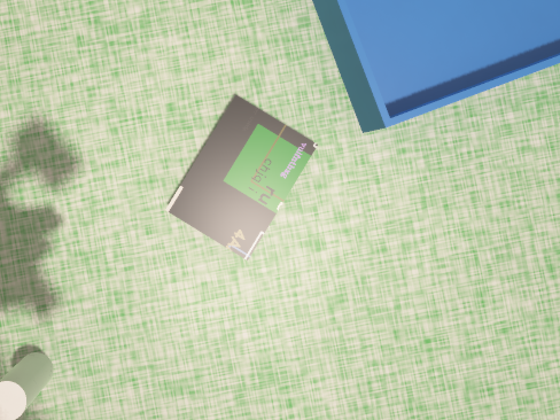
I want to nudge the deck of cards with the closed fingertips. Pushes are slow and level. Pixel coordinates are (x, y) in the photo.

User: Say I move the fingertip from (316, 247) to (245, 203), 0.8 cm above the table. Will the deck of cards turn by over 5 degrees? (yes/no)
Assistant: yes
